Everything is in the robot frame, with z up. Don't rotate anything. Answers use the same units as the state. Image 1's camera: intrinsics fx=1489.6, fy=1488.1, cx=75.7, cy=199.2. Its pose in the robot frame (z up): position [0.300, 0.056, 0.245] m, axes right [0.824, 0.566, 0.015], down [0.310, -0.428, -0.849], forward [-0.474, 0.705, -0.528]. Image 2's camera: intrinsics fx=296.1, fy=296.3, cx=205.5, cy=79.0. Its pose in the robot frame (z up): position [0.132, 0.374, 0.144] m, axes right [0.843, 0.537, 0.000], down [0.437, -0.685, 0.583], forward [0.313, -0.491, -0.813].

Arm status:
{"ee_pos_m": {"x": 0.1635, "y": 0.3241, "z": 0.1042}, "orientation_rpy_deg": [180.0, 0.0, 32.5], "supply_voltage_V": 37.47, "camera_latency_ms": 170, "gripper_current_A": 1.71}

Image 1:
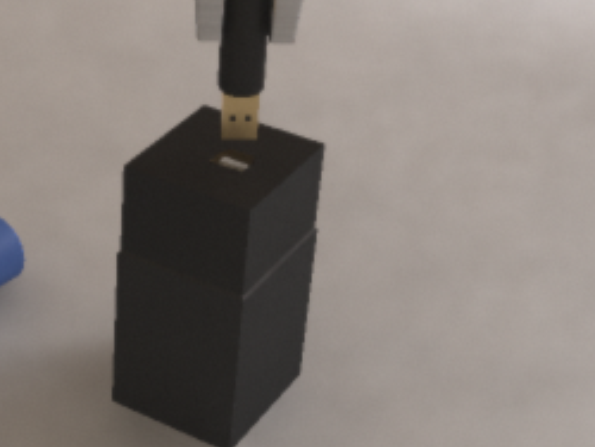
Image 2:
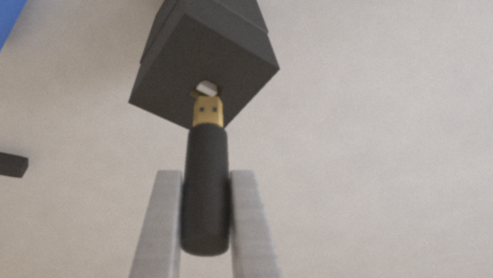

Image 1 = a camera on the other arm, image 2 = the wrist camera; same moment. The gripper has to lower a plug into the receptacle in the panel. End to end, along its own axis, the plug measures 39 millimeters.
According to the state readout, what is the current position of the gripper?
{"x": 0.1635, "y": 0.3241, "z": 0.1042}
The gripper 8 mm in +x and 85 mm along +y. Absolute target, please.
{"x": 0.1715, "y": 0.4091, "z": 0.1042}
